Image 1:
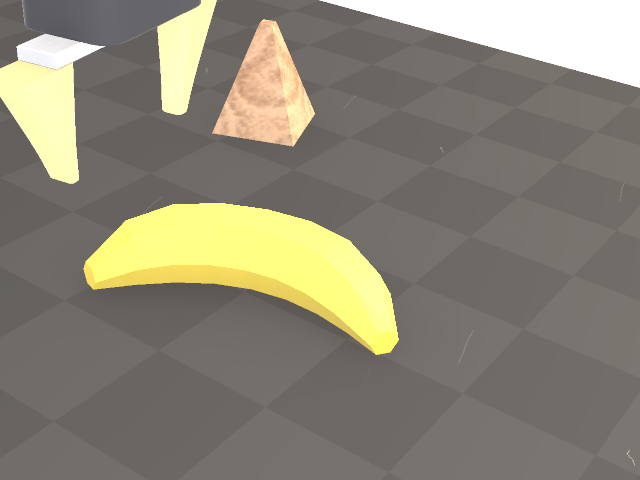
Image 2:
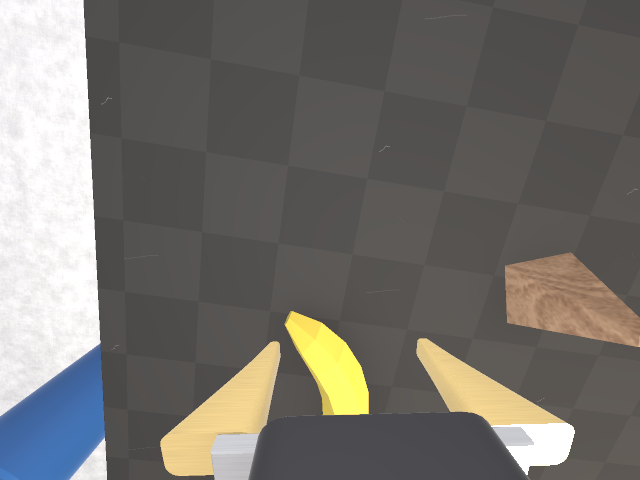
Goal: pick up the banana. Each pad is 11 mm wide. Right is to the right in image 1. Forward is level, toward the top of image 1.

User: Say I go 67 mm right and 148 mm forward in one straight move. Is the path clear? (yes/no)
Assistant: no
